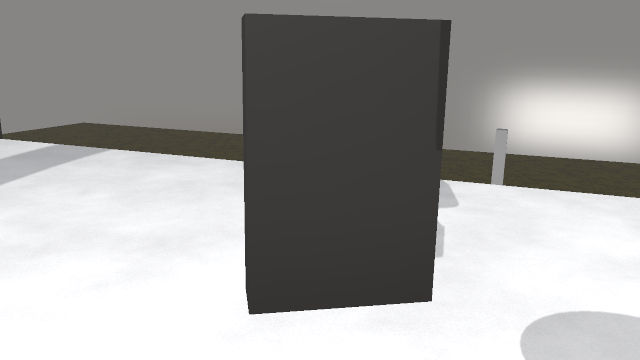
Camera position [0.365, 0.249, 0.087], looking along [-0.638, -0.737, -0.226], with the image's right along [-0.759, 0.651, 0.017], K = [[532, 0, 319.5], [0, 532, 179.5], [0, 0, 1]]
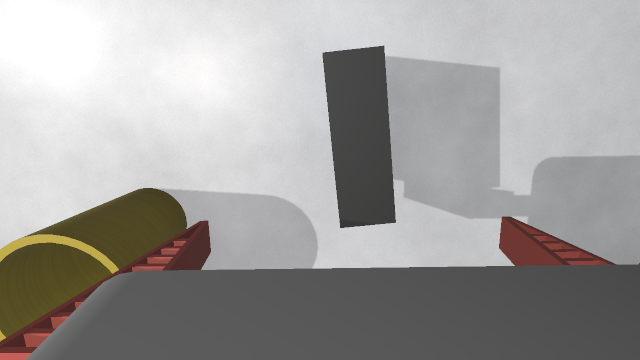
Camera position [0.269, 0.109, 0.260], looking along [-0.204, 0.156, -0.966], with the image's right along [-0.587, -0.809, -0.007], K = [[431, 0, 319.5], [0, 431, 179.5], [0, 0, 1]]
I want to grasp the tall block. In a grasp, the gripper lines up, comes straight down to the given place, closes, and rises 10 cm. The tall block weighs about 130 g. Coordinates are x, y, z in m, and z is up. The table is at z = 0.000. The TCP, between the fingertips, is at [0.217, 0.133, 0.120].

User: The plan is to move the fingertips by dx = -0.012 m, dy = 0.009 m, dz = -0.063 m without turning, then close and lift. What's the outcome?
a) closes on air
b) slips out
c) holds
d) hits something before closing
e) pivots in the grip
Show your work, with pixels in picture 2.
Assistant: Open fingertips: [243, 215] and [446, 212]
Their height above the table: 0.056 m
Way in: clear.
Between the pads: nothing. They close 0.003 m to the side of it.
Answer: a

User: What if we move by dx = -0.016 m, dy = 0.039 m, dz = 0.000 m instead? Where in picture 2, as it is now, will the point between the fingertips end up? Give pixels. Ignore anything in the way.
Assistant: [292, 323]

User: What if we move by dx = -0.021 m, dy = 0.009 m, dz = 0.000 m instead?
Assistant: [368, 291]

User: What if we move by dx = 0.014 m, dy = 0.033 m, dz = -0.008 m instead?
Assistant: [257, 245]
